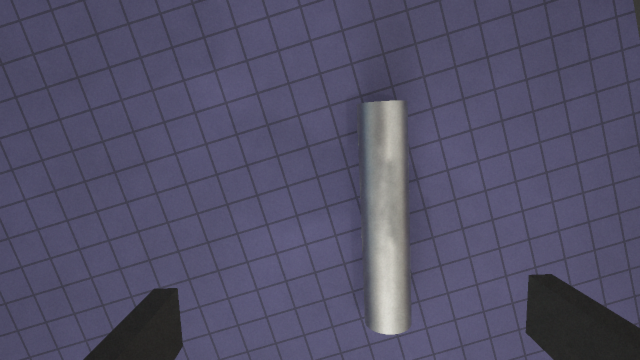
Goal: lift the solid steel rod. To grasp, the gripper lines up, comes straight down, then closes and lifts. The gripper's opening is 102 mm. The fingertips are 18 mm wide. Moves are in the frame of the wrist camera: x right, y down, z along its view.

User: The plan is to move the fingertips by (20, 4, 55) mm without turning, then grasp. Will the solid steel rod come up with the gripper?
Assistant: Yes

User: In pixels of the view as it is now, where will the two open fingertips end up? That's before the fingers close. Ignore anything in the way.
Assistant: (274, 278) and (501, 269)

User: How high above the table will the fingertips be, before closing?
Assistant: 6 mm

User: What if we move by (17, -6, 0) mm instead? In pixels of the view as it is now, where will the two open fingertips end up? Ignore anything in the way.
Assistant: (238, 293) and (581, 280)

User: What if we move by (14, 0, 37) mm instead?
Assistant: (253, 280) and (508, 271)

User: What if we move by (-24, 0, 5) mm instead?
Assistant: (108, 309) and (438, 297)

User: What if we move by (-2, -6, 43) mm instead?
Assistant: (216, 263) and (461, 254)

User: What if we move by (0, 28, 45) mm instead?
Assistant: (222, 342) and (464, 332)
